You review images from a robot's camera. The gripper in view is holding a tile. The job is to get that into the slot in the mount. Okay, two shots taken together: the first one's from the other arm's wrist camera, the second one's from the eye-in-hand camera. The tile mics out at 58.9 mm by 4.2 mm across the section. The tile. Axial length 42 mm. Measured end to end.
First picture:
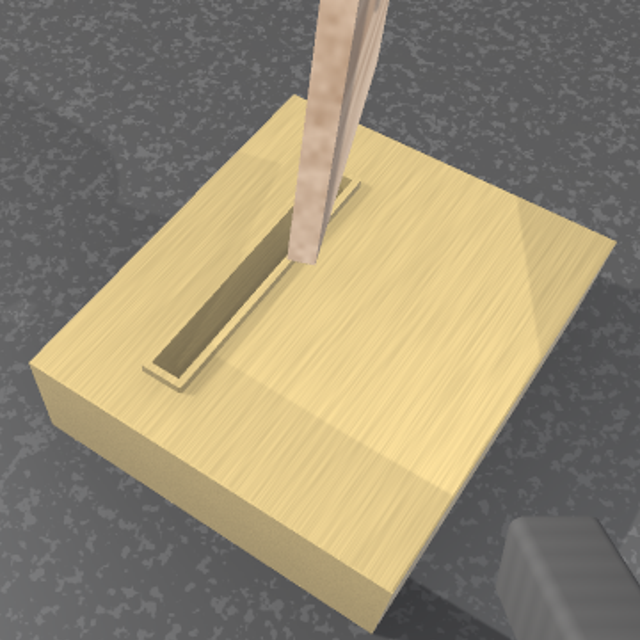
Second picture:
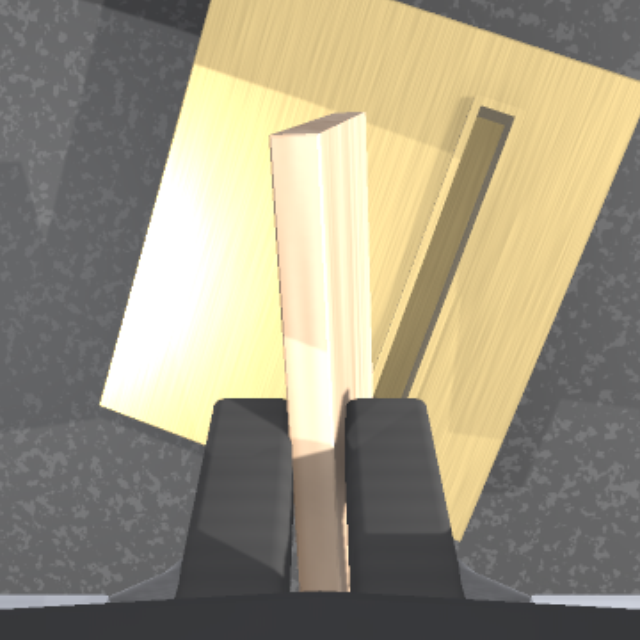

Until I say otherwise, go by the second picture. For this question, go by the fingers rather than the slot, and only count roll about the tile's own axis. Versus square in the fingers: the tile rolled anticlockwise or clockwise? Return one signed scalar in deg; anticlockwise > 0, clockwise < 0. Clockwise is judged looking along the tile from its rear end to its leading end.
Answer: 3
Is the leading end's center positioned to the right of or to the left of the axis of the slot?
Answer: Left
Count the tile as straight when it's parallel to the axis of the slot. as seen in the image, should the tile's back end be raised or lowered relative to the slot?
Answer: it should be raised.
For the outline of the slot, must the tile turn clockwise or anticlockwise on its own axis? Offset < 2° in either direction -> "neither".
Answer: Clockwise
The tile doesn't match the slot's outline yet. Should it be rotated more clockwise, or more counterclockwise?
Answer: It should be rotated more clockwise.
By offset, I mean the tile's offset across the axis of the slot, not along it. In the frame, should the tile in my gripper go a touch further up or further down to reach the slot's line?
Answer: up
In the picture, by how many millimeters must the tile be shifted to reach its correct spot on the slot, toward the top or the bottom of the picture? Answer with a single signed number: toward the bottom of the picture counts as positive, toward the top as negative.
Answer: -3.5 mm
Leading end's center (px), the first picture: (337, 150)
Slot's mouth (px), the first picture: (258, 265)
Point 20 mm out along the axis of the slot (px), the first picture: (261, 189)
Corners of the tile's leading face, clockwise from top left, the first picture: (354, 59), (376, 63), (315, 266), (286, 260)
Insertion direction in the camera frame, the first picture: [0.01, 0.48, 0.88]
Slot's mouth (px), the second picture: (435, 275)
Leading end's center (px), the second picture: (356, 319)
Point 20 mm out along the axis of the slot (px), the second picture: (437, 289)
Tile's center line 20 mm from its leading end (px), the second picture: (340, 369)
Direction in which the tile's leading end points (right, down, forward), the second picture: [0.15, -0.33, 0.93]
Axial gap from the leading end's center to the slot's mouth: 28.6 mm
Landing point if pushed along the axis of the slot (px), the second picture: (370, 293)
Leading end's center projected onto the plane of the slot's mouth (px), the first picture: (321, 265)
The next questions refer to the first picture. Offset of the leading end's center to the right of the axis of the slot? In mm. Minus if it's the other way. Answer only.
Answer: 12.4
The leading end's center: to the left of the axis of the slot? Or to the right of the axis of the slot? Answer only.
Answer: Right
